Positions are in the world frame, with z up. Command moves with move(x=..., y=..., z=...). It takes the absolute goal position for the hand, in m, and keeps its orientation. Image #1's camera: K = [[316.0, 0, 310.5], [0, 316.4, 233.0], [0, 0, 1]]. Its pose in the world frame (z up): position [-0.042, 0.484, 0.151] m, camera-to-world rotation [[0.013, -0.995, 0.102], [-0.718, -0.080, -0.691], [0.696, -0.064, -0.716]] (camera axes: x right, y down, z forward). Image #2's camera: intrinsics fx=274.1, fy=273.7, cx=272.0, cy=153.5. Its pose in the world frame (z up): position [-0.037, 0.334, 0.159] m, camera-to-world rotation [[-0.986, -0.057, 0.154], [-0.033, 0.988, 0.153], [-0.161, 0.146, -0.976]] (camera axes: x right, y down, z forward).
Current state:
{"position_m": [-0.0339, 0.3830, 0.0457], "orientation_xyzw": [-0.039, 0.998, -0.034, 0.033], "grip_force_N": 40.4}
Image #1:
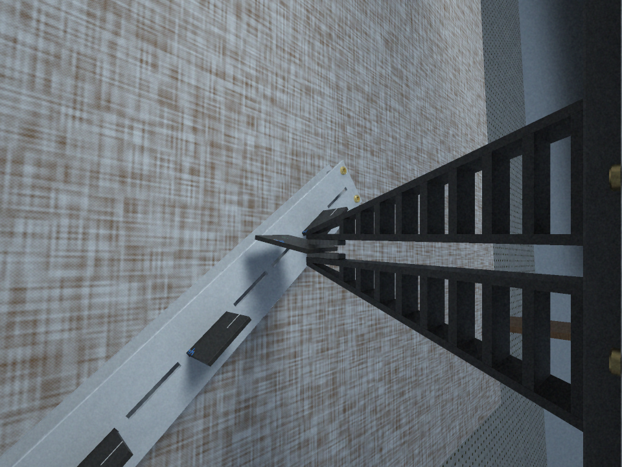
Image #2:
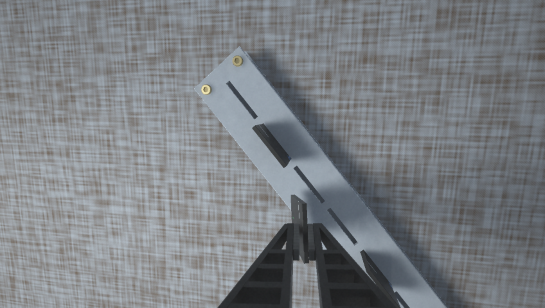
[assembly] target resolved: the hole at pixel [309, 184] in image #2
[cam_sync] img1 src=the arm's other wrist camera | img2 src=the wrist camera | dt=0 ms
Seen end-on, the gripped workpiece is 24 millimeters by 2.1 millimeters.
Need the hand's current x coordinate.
-0.0339
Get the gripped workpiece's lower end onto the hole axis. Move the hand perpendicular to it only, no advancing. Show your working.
Now at [-0.0339, 0.3830, 0.0457]
Move by [-0.0070, -0.0160, 0.0000]
x: -0.0339 - 0.0070 = -0.0409
y: 0.3830 - 0.0160 = 0.3670
z: 0.0457 + 0.0000 = 0.0457
So: move(x=-0.0409, y=0.3670, z=0.0457)
